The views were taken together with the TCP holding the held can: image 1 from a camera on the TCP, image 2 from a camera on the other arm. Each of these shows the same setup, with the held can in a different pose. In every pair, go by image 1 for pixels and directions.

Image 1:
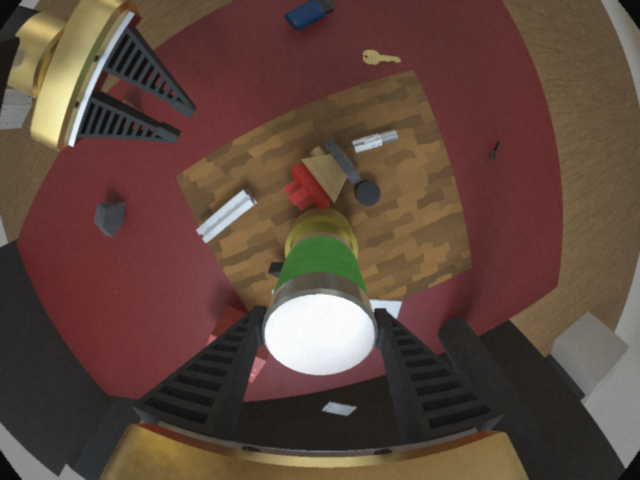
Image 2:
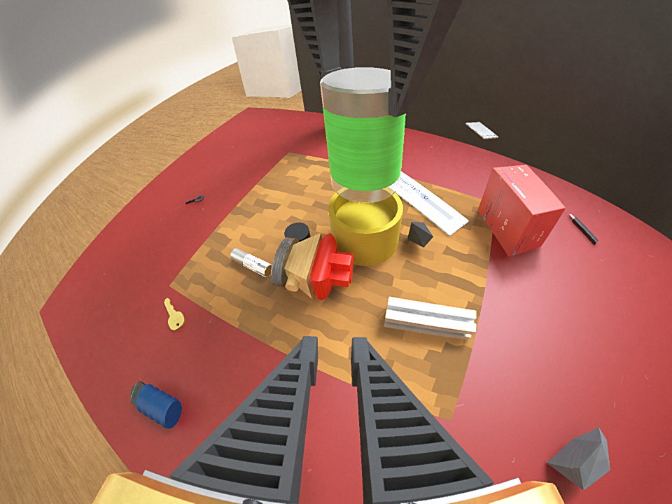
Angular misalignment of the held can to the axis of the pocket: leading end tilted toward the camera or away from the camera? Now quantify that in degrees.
0.0 degrees

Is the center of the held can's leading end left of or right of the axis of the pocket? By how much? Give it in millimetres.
0.0 mm
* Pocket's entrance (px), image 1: x=321, y=252
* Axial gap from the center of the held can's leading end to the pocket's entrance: 29.3 mm

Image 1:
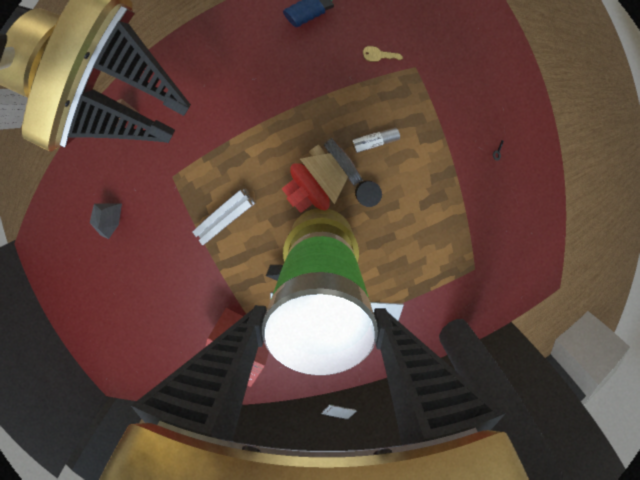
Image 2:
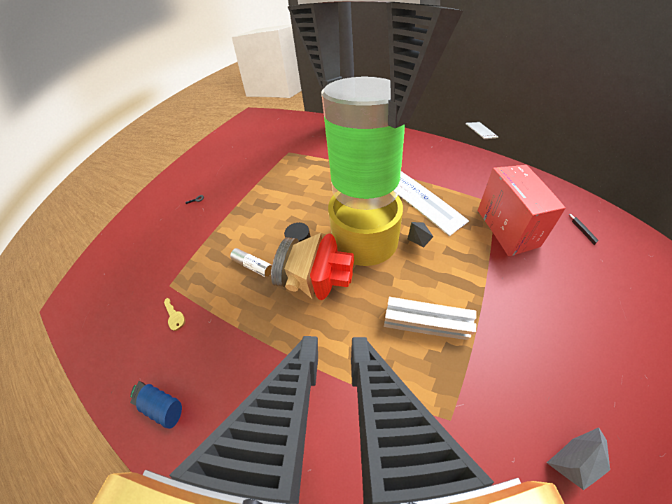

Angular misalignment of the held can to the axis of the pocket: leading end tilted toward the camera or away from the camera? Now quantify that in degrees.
0.0 degrees

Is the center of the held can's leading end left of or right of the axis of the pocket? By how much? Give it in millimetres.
Right, 0.3 mm
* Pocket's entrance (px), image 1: x=321, y=255
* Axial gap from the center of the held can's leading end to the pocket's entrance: 20.9 mm

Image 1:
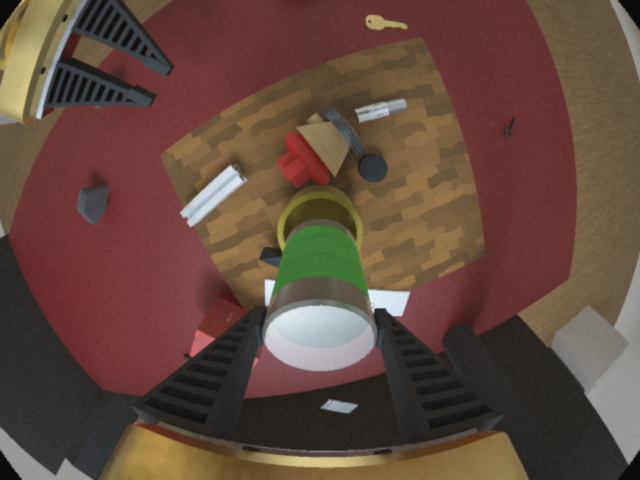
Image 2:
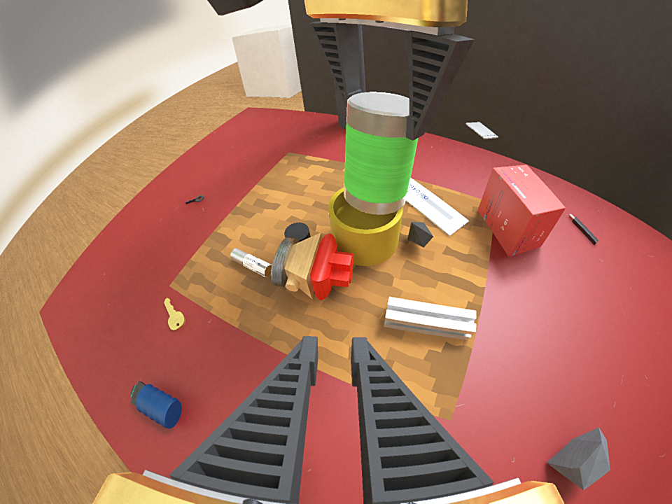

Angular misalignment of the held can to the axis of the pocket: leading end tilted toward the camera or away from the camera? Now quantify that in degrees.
Toward, 7.0 degrees

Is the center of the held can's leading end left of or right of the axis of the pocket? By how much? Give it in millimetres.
Right, 0.9 mm
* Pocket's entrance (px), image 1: x=320, y=234
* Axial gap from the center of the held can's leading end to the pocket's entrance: 3.6 mm

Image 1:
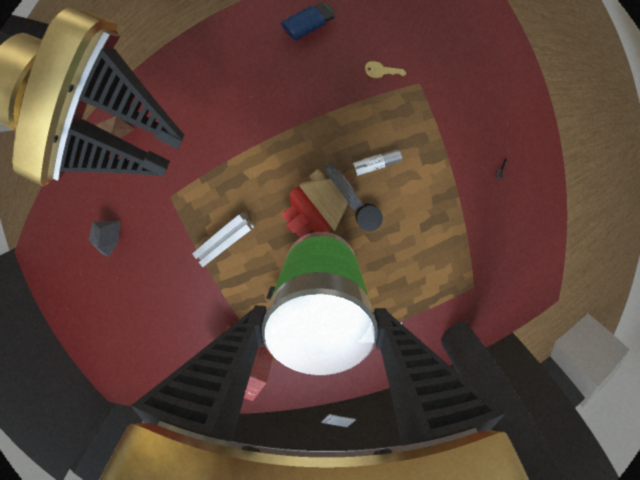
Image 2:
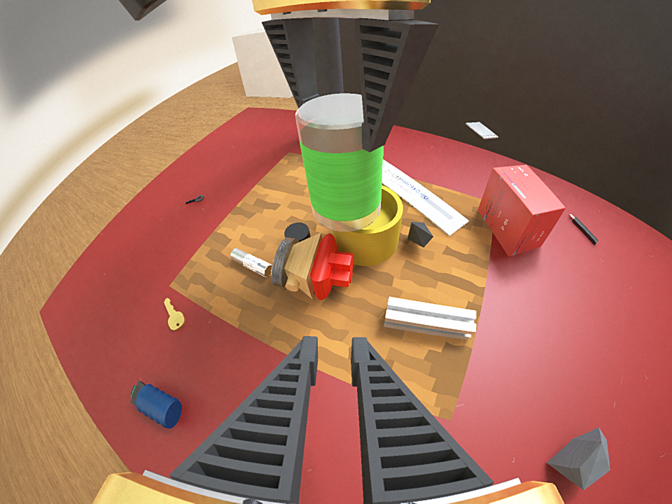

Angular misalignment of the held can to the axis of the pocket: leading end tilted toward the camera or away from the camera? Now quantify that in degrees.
0.0 degrees
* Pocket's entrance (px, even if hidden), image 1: x=320, y=282
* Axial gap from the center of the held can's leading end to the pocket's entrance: 12.5 mm

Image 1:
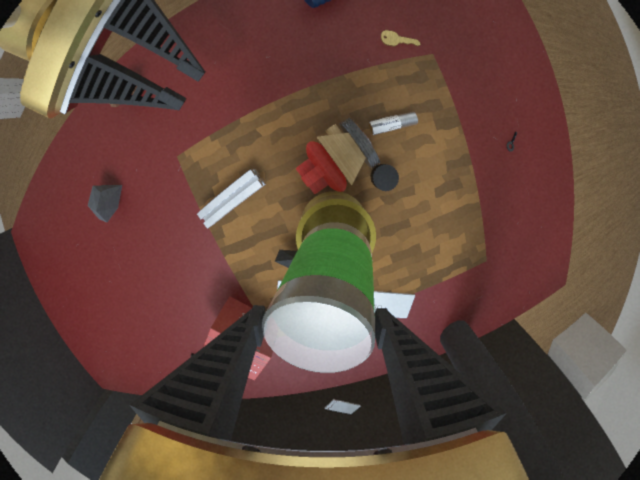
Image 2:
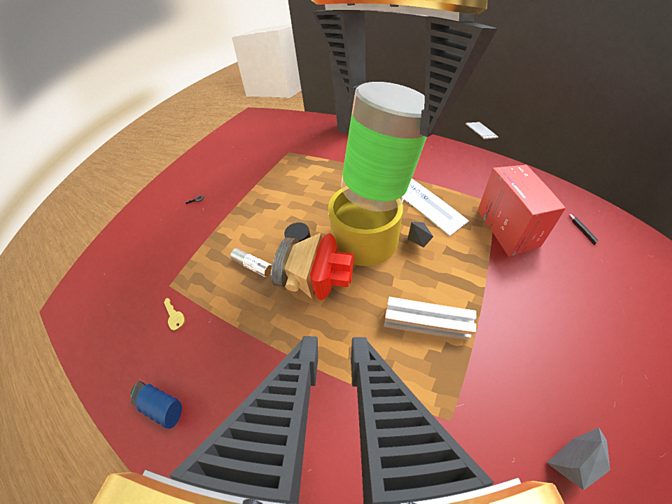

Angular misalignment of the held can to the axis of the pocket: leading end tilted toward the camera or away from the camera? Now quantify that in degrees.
Toward, 4.5 degrees

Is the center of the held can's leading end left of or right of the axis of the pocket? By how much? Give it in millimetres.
Left, 2.3 mm
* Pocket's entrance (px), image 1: x=336, y=239
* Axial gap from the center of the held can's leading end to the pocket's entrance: 15.2 mm

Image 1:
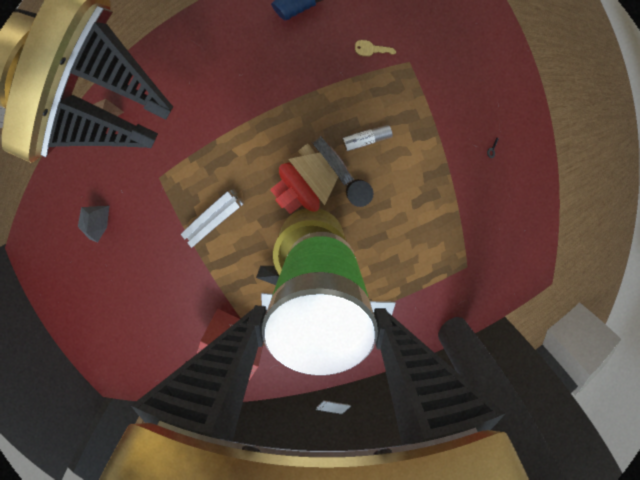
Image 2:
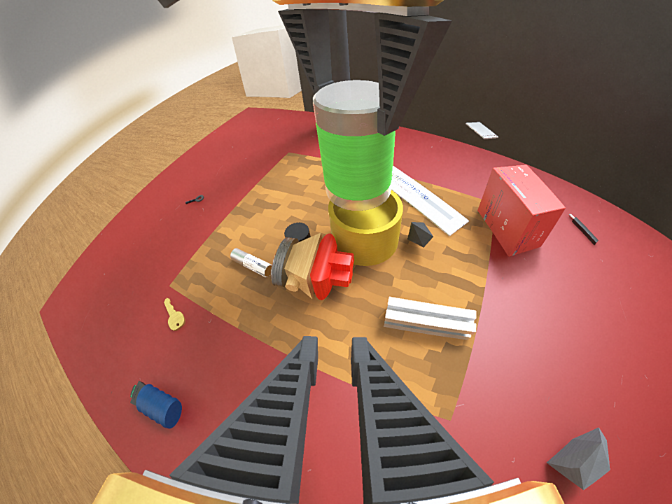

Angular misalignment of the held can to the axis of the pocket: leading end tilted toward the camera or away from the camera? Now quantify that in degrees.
Away, 2.3 degrees

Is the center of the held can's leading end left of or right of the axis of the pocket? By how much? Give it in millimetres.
Right, 8.6 mm
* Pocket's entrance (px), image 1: x=311, y=257
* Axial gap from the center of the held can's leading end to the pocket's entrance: 16.7 mm
